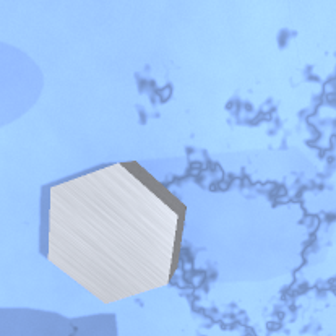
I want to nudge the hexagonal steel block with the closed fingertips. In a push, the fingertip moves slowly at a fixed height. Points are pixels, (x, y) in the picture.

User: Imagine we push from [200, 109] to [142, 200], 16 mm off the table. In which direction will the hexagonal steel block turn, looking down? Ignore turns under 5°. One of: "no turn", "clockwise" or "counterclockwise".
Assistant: no turn
